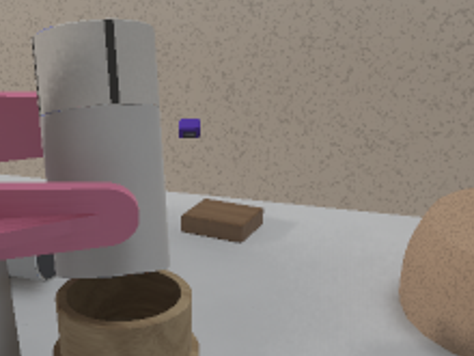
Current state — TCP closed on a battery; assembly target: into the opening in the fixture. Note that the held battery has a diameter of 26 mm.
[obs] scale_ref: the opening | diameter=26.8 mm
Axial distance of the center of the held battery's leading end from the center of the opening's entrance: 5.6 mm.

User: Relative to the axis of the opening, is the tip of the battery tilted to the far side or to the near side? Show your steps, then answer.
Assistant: If it were straight, the battery would be seen about 64° from end-on
It's seen about 85° from end-on
Its back end leans 85 - 64 = 21° to the far side, so its tip points to the near side
Answer: near side

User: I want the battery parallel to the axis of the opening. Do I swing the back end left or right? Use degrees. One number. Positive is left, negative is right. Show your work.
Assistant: Tip at x=113, y=271
50 mm back along its center line: x=92, y=34
If it were straight, that would be at x=100, y=29
The difference has a component of 9.2 px left
At about 5.01 px/mm, that's 9.2 / 5.01 = 1.8 mm
Its back end leans asin(1.8 / 50) = 2° that way, so its tip points right
Answer: -2

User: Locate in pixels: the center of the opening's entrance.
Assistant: x=123, y=292

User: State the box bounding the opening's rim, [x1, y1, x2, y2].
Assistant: [65, 267, 181, 321]

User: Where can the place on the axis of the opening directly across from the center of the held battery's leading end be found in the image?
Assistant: x=122, y=271

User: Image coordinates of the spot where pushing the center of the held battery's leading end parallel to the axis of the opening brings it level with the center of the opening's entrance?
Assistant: x=114, y=293
